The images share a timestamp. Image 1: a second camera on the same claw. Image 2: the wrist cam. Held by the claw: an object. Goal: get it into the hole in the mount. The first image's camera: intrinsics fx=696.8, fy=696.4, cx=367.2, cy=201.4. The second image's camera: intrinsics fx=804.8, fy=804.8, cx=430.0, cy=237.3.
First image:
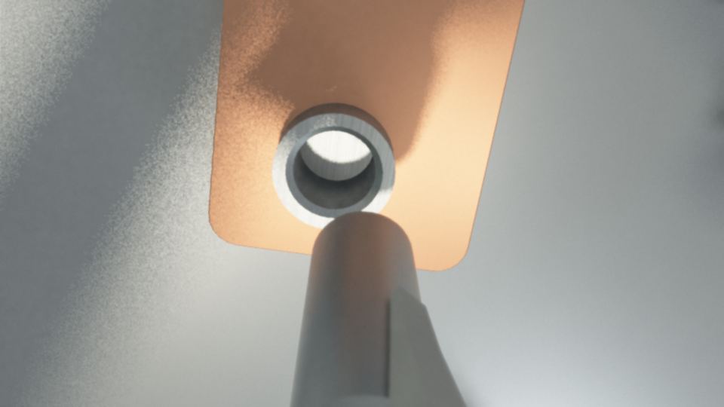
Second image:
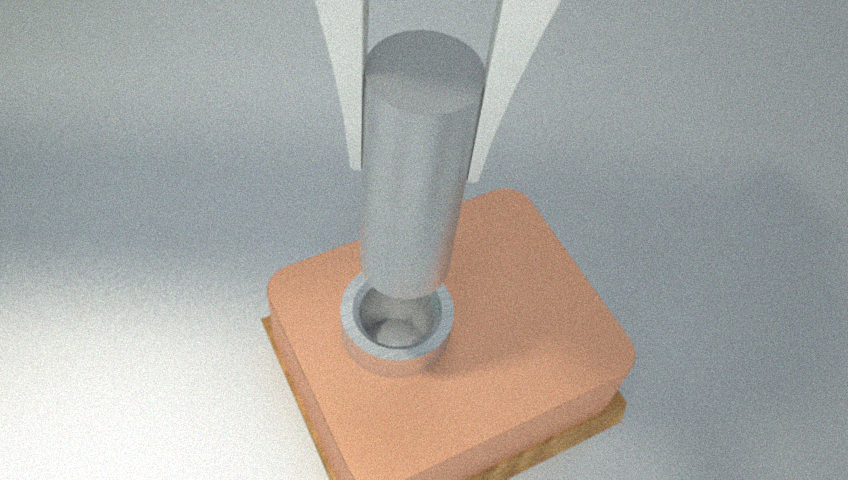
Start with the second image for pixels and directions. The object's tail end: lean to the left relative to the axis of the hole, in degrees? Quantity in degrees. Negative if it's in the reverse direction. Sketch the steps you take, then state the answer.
Tip at x=405, y=260
50 mm back along its center line: x=419, y=124
If it were straight, that would be at x=419, y=124
The difference has a component of 0.0 px to the right
At about 4.9 px/mm, that's 0.0 / 4.9 = 0.0 mm
Its tail end leans asin(0.0 / 50) = 0° that way
So: 0
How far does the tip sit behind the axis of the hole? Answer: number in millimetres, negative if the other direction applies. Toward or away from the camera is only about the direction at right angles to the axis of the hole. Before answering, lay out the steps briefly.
The second image: tip at x=405, y=260, hole at x=397, y=309
The first image: tip at x=362, y=257, hole at x=334, y=173
Let g be the gap along the axis, d the offset away from the second image's camera, and s the offset to the right in the second image
s ≈ 0.6 mm
In the second image it looks 12.6 mm out along the axis: 0.5 g + 0.86 d = 12.6
In the first image it looks 18.4 mm out along the axis: 0.34 g - 0.52 d - 0.78 s = 18.4
Solving: g = 41.2 mm, d = -9.3 mm
So: -9.3
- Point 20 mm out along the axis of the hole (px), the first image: x=331, y=199
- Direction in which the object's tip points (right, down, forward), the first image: [-0.01, -0.37, 0.93]
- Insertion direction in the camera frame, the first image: [-0.01, -0.37, 0.93]
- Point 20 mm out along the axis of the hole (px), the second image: x=401, y=273
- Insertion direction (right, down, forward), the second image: [-0.09, 0.58, 0.81]
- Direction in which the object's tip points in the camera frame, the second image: [-0.09, 0.58, 0.81]
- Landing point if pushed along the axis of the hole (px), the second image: x=396, y=337
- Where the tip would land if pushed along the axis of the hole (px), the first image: x=361, y=192
